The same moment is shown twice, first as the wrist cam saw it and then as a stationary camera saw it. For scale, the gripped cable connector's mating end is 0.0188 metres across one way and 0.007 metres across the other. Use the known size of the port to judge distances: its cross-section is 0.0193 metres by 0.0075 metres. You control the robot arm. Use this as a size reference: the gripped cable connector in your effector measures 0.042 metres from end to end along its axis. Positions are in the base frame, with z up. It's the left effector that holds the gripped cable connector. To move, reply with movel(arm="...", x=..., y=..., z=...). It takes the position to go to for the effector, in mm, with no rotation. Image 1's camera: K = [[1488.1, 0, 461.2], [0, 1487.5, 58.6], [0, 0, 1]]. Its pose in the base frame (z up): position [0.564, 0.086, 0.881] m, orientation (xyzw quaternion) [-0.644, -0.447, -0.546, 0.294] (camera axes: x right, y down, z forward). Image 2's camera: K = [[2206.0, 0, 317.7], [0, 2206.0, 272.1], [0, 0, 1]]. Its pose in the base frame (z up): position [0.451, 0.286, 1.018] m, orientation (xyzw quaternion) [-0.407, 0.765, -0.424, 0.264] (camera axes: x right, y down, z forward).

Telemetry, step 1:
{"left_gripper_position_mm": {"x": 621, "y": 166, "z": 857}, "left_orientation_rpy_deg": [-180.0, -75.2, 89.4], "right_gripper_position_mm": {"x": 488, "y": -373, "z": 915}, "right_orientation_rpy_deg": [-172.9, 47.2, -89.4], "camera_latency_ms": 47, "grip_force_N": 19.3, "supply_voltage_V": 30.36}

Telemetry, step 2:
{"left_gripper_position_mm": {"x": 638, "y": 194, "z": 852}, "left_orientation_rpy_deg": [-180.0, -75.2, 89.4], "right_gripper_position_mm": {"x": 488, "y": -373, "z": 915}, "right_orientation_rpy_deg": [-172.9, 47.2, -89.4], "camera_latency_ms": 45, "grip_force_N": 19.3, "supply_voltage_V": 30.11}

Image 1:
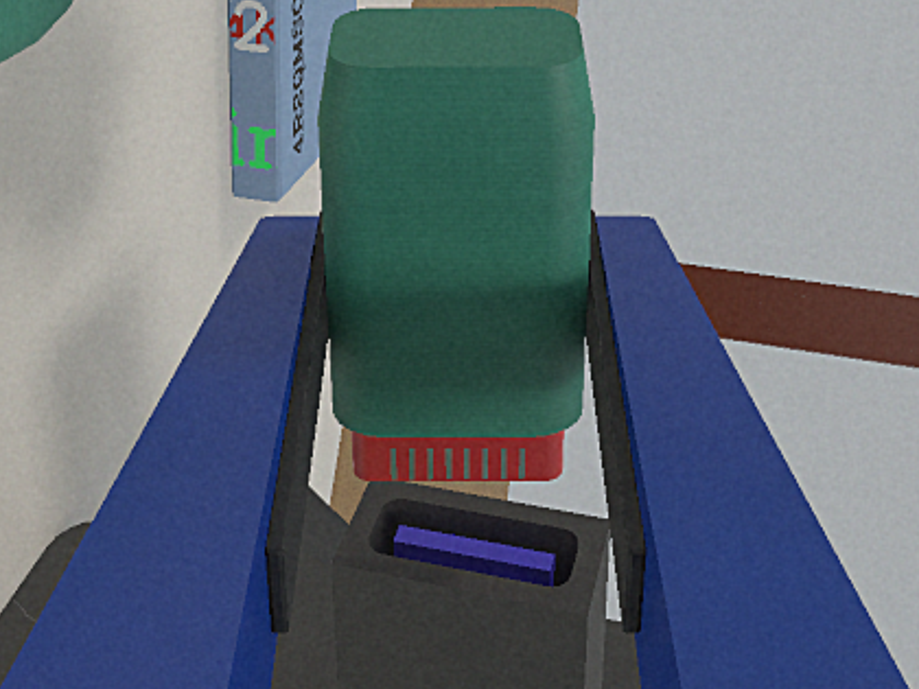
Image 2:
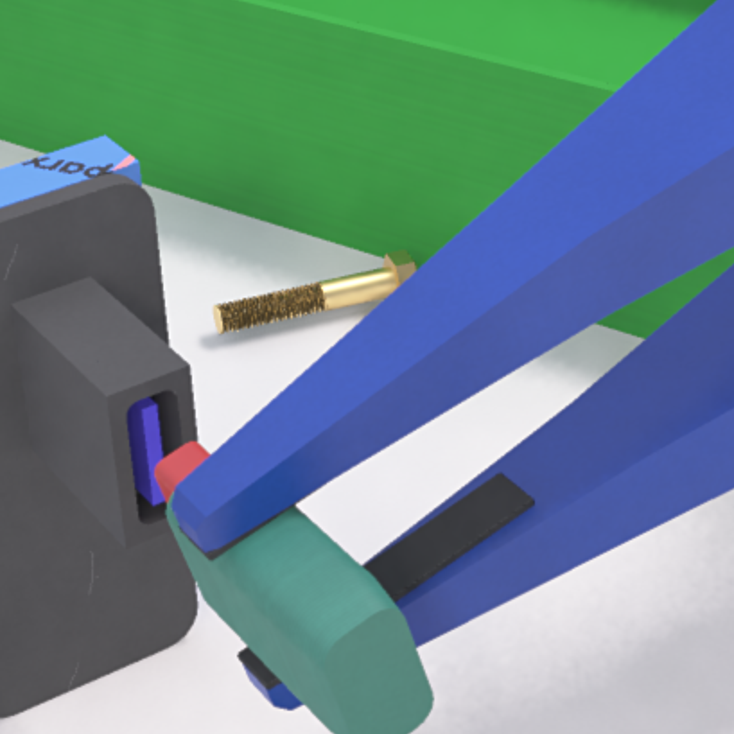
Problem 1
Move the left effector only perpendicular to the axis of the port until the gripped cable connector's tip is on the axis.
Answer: movel(arm="left", x=638, y=194, z=853)

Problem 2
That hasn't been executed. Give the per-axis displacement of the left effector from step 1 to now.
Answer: {"x": 17, "y": 28, "z": -5}

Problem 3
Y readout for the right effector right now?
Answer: -373
